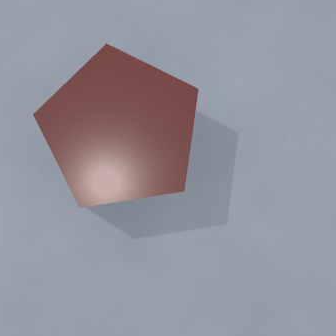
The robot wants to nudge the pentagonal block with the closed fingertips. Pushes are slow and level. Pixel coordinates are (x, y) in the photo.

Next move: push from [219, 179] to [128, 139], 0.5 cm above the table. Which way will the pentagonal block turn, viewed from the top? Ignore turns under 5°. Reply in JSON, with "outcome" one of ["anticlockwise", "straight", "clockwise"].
{"outcome": "straight"}

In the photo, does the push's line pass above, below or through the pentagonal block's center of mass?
Through it

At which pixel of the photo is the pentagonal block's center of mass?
[118, 133]
